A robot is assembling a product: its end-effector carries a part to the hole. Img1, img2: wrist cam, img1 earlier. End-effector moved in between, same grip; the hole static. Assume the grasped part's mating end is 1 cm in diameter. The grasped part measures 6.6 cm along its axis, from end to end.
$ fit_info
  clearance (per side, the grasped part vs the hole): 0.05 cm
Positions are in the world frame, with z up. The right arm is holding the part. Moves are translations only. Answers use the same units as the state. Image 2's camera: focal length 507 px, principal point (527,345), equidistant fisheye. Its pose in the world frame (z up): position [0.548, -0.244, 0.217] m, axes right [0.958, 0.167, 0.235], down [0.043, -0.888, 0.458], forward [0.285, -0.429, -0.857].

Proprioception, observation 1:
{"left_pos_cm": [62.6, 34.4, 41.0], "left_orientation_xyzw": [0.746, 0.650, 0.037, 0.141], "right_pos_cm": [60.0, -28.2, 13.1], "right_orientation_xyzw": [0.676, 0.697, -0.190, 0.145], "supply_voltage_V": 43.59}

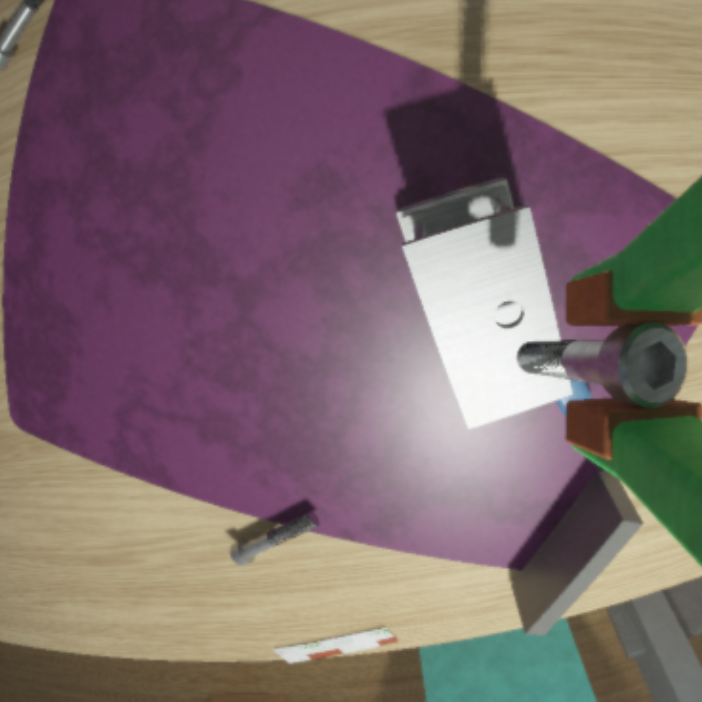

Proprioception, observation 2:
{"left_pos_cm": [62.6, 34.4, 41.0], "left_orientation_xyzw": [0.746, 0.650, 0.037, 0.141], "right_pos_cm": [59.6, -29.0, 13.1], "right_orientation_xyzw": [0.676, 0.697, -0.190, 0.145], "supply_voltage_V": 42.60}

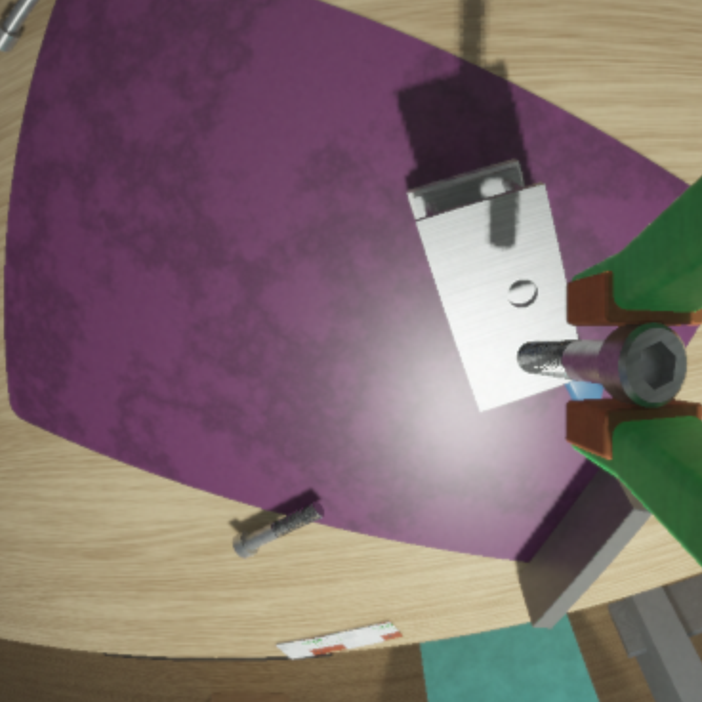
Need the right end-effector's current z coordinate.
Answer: 13.1 cm
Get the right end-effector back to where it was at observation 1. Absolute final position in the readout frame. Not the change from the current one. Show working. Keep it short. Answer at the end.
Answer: Now at [59.6, -29.0, 13.1]
Move by [0.4, 0.8, 0.0]
x: 59.6 + 0.4 = 60.0
y: -29.0 + 0.8 = -28.2
z: 13.1 + 0.0 = 13.1
So: [60.0, -28.2, 13.1]
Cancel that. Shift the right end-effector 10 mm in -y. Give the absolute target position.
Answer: [59.6, -30.0, 13.1]
